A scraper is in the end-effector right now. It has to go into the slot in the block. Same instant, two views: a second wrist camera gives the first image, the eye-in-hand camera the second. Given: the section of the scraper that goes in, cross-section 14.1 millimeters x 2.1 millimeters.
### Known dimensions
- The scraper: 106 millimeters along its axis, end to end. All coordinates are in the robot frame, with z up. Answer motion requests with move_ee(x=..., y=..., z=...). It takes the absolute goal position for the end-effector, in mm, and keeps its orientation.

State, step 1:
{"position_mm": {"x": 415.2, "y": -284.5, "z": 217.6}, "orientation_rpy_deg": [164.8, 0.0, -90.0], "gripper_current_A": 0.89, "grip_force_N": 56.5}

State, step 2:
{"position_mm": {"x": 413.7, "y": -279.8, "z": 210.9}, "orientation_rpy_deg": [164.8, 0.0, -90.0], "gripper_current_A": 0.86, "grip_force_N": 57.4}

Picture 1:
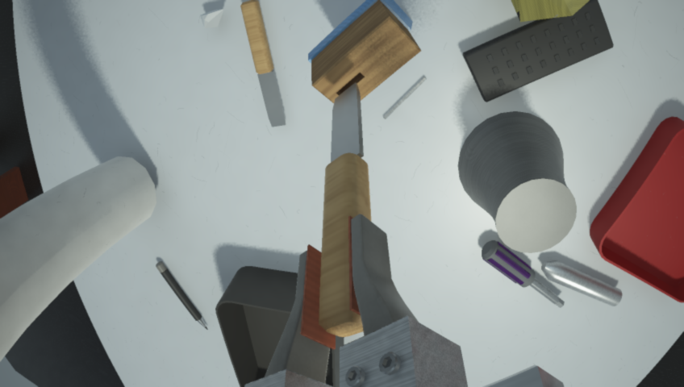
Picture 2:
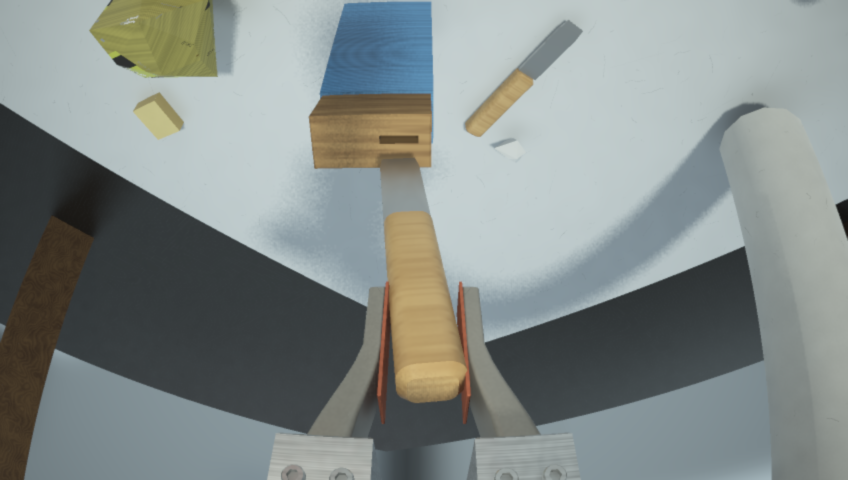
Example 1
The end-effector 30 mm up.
move_ee(x=413.7, y=-279.8, z=240.9)
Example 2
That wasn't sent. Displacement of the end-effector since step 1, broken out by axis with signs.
{"x": -1.5, "y": 4.7, "z": -6.7}
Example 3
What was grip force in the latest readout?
57.4 N
